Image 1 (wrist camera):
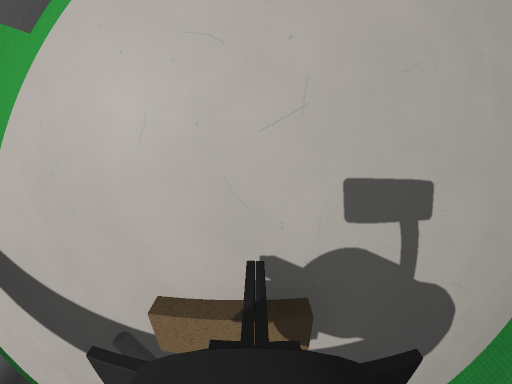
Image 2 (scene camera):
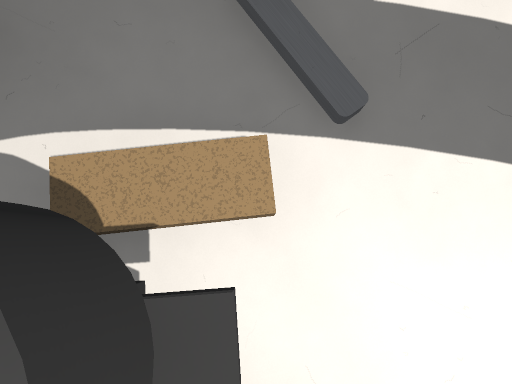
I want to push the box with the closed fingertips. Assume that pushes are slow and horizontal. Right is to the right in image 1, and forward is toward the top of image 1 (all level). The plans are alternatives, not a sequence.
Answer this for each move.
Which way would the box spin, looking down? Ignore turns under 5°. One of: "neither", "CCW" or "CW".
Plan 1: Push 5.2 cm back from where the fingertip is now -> CW
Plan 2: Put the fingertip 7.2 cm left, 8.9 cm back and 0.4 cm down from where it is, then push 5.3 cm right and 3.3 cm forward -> CW
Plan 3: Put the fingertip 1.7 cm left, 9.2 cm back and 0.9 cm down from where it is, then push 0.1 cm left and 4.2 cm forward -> neither
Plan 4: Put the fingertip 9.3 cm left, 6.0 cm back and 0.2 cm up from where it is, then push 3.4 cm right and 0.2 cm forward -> neither
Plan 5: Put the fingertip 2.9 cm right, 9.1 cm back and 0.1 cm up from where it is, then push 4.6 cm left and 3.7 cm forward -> CCW
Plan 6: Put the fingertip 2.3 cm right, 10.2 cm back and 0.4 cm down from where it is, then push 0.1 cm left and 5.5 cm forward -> CCW
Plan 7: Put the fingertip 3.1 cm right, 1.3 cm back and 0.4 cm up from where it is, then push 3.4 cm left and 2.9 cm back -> CW
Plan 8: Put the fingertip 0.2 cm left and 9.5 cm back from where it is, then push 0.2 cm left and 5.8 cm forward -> CCW
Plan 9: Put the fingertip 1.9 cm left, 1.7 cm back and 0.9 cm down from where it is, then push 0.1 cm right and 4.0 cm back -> neither
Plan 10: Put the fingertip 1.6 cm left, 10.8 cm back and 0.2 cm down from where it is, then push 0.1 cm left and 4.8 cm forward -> neither
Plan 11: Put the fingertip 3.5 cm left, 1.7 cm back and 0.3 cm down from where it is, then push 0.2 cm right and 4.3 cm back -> CCW
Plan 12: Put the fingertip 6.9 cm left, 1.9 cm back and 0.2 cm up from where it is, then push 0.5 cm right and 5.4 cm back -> CCW
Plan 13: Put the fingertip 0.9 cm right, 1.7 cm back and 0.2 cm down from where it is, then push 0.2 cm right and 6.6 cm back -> CW
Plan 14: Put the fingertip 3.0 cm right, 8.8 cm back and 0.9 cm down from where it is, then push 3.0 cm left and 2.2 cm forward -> CCW
